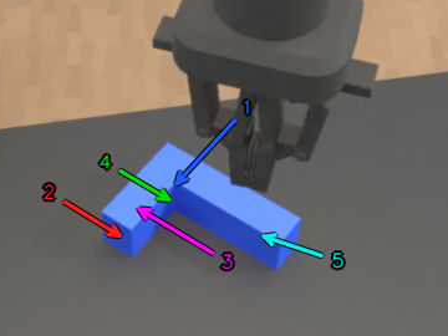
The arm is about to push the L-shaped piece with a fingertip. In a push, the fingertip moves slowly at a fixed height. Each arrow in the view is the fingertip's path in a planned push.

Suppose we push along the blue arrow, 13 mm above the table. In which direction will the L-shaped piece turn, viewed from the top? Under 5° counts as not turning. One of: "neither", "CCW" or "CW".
CCW
